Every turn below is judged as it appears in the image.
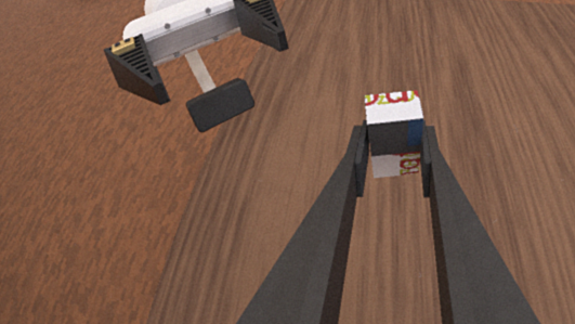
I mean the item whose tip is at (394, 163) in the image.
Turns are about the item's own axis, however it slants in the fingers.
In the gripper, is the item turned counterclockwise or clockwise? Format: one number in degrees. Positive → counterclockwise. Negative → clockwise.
+7.7

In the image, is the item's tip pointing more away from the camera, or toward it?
away

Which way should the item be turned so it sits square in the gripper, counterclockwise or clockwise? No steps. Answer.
clockwise
